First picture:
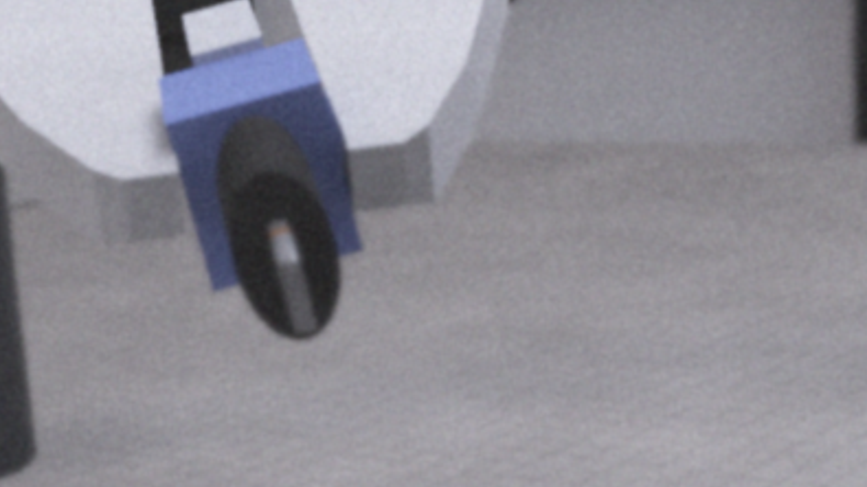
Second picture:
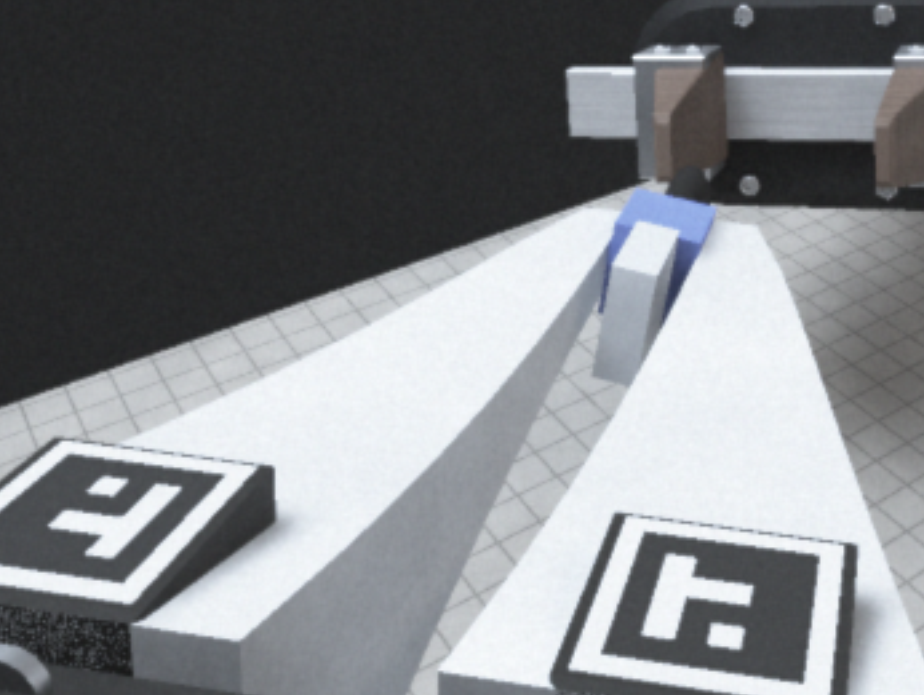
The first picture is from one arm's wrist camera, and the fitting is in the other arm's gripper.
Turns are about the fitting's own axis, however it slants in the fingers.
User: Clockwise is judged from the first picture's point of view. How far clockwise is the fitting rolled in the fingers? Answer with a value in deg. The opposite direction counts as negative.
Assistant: -8

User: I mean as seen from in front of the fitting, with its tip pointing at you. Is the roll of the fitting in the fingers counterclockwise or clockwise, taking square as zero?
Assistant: Counterclockwise

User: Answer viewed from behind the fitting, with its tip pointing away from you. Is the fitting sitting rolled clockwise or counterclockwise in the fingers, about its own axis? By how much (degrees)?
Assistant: Clockwise, 8°

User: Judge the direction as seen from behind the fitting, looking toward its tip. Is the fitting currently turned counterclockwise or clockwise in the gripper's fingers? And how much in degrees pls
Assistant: Clockwise, 8°
